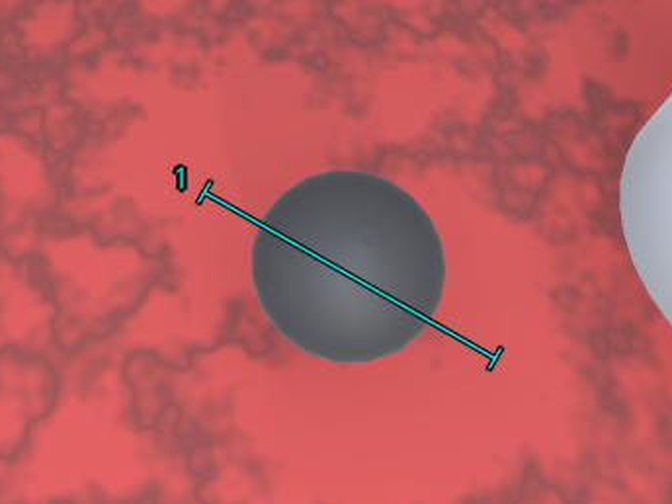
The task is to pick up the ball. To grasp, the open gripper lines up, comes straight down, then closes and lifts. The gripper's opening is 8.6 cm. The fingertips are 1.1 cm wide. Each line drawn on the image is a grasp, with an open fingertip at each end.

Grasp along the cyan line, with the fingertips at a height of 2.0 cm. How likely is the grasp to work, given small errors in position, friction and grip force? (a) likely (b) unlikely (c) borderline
a
